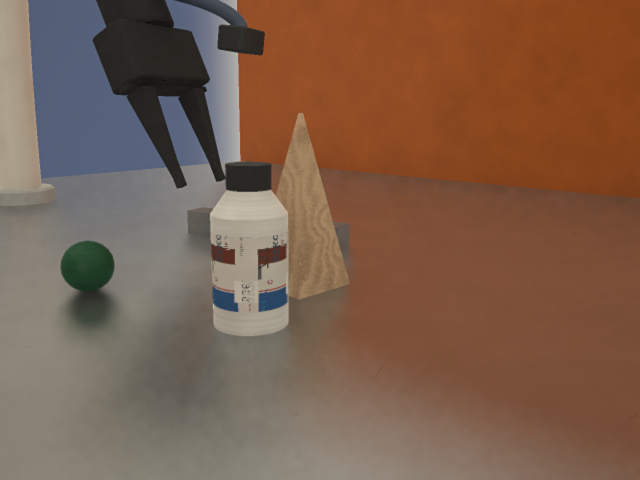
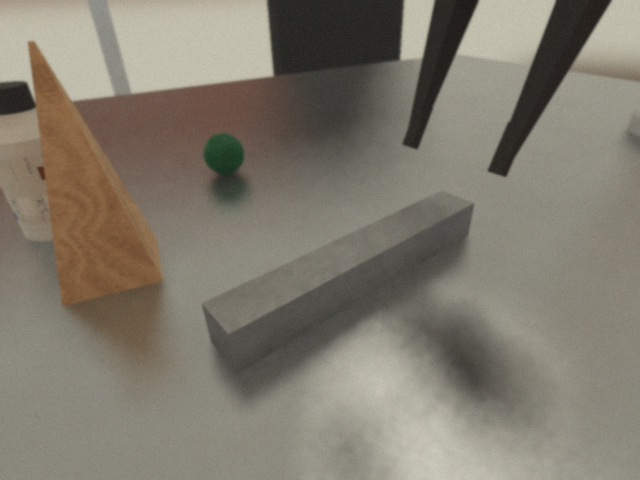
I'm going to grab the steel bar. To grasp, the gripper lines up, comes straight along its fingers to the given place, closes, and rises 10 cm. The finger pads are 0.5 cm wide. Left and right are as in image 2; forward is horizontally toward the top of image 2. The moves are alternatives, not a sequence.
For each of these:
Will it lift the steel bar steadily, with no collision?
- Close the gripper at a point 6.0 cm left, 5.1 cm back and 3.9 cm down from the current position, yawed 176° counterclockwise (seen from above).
Yes.
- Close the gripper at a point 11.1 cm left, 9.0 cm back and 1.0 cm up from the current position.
No.
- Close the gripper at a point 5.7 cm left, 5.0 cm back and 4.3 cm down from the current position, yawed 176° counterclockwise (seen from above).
Yes.
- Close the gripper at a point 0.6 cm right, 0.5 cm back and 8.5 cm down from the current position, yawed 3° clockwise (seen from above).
No.
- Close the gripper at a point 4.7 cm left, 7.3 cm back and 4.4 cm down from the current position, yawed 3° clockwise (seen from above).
No.
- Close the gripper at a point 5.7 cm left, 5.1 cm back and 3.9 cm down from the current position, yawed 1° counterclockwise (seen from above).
Yes.
